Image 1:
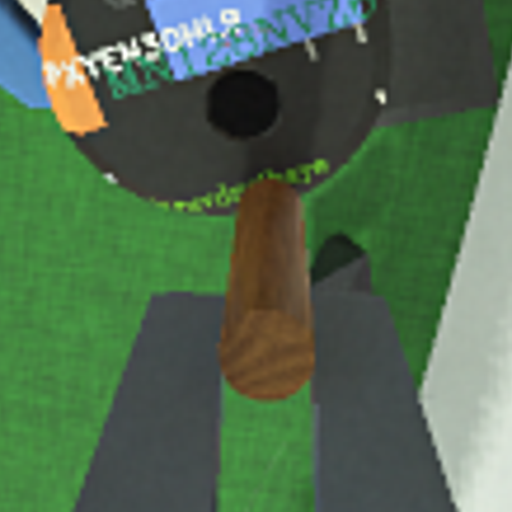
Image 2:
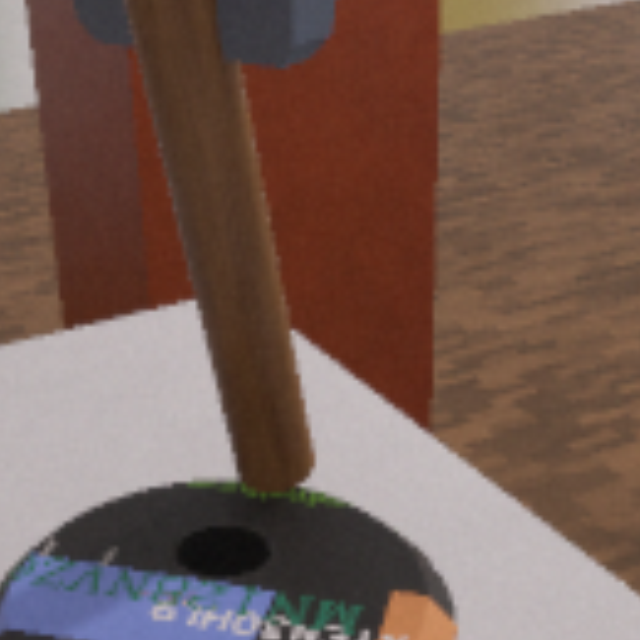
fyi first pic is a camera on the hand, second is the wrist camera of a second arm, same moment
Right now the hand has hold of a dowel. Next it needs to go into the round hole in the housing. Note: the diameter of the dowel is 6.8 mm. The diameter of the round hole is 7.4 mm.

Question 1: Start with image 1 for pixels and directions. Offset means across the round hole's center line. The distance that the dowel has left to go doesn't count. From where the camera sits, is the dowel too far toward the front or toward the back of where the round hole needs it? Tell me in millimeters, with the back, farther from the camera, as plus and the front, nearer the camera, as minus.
+11.2 mm
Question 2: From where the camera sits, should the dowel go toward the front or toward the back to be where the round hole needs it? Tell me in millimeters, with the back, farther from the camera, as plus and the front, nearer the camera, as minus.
-11.2 mm
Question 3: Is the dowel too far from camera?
Yes
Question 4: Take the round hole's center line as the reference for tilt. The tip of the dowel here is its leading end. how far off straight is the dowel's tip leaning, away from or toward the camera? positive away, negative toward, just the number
+14°
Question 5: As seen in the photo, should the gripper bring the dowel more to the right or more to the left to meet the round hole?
It should bring it more to the left.
